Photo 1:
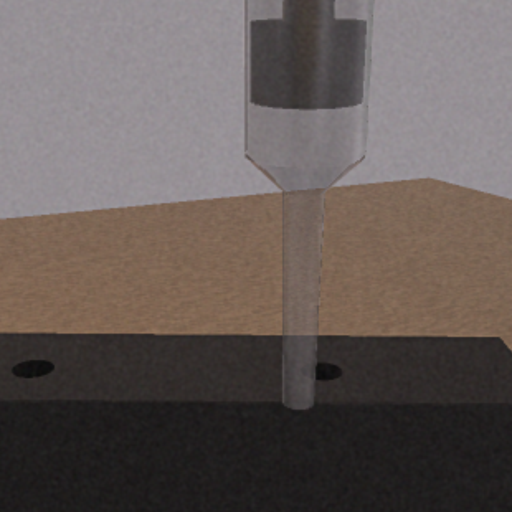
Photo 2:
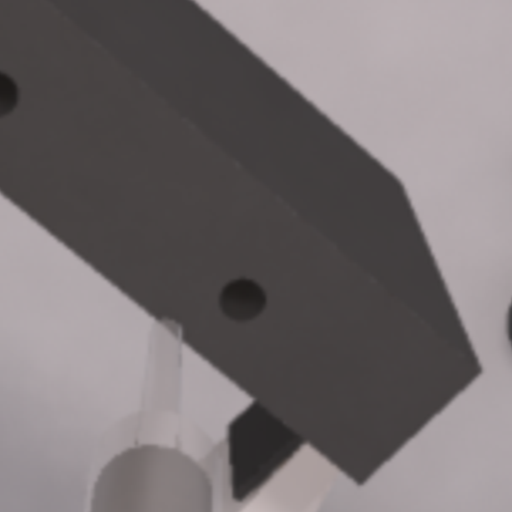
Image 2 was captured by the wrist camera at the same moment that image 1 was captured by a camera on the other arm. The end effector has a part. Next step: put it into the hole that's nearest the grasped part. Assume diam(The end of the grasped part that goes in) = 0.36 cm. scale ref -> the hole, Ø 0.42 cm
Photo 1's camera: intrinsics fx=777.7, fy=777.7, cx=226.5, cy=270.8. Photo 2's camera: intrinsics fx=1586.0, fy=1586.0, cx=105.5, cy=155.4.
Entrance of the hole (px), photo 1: (321, 371)
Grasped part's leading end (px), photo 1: (298, 401)
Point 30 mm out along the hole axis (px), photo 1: (337, 60)
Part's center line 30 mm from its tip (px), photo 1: (307, 63)
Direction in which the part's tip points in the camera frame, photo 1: [0.01, 0.94, 0.35]
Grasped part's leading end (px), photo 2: (166, 333)
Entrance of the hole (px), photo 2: (242, 300)
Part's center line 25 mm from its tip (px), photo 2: (155, 482)
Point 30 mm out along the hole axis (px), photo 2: (264, 473)
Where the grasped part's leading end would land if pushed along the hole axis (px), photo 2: (166, 332)
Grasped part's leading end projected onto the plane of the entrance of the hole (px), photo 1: (298, 403)

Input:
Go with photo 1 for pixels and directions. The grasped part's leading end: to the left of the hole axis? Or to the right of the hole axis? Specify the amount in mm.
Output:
Left, 2.1 mm

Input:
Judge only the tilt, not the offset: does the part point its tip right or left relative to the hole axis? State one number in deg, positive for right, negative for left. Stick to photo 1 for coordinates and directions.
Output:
1

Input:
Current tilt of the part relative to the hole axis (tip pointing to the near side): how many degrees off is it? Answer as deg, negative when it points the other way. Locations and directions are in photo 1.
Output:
-2

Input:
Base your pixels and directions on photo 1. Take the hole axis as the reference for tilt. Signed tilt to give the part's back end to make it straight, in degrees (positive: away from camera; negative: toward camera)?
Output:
+2°

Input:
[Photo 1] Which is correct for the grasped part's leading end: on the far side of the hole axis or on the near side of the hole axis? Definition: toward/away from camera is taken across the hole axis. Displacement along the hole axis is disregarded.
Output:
Near side

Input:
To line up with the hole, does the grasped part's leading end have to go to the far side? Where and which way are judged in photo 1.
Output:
Yes

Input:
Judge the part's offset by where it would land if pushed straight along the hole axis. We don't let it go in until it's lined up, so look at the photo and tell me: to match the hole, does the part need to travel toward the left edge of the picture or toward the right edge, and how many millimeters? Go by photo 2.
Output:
Toward the right edge, 7.0 mm

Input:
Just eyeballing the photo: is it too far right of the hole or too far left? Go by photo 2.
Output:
It's too far left.
